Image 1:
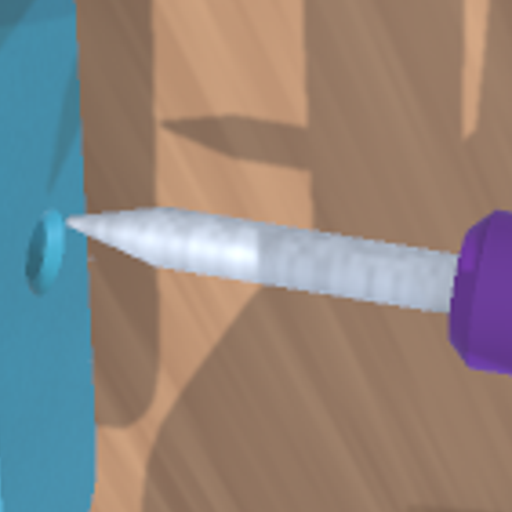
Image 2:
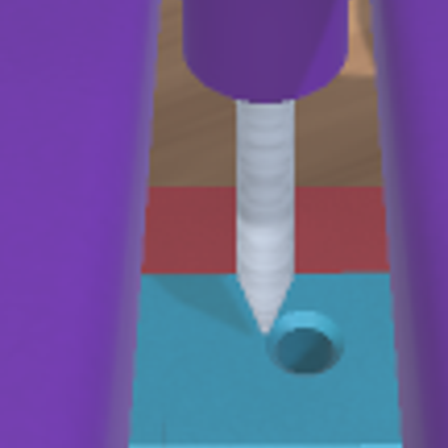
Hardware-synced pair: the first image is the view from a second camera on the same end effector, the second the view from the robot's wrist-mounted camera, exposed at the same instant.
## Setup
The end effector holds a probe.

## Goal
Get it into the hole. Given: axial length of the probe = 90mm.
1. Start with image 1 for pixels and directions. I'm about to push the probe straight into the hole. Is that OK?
No. Shift the probe 2.9 mm down in the image and 2.3 mm away from the camera. Then push it straight in.
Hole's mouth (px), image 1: (45, 252)
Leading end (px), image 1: (68, 221)
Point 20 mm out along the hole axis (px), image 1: (284, 291)
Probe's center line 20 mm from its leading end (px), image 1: (311, 261)
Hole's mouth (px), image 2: (304, 342)
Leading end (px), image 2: (265, 330)
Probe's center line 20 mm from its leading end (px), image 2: (265, 173)
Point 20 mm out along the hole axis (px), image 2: (305, 190)
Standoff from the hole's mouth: 2.2 mm
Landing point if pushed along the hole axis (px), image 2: (265, 346)
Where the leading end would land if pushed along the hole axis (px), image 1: (41, 216)

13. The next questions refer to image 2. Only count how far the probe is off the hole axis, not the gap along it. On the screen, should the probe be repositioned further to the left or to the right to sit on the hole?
It should be repositioned further to the right.

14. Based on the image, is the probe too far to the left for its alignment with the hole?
Yes
